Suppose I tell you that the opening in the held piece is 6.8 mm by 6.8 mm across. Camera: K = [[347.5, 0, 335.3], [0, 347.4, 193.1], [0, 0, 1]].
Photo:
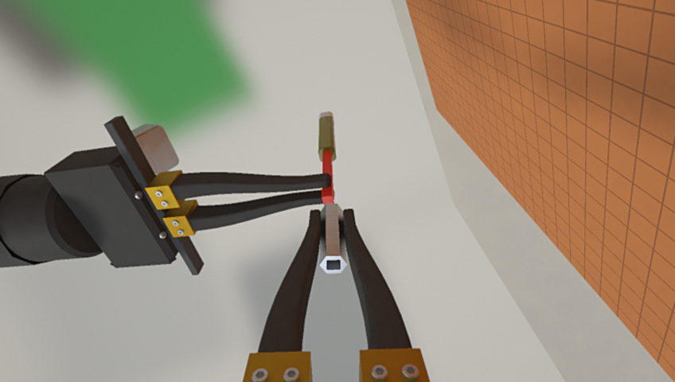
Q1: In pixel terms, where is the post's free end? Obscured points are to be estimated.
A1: (328, 200)
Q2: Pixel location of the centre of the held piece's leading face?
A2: (331, 211)
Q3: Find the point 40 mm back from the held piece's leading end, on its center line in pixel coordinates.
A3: (333, 261)
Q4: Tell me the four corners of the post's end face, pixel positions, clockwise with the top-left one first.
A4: (321, 197), (332, 195), (334, 203), (324, 205)
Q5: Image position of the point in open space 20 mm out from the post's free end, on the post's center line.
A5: (328, 221)
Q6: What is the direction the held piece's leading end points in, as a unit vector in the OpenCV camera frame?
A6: [-0.03, -0.56, 0.83]
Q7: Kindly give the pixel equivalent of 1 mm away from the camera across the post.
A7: 1.4
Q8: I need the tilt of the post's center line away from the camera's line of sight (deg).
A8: 35 deg
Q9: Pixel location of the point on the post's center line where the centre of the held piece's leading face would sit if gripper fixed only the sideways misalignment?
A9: (328, 212)
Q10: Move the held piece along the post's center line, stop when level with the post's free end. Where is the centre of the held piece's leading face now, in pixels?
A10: (331, 199)
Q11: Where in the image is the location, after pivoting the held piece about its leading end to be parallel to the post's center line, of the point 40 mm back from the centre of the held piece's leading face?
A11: (333, 261)
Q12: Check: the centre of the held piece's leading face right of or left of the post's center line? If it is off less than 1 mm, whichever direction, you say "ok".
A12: Right
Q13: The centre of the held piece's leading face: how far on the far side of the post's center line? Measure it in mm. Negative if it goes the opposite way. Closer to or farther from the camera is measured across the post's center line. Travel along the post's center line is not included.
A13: -0.7
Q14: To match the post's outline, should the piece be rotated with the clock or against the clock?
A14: against
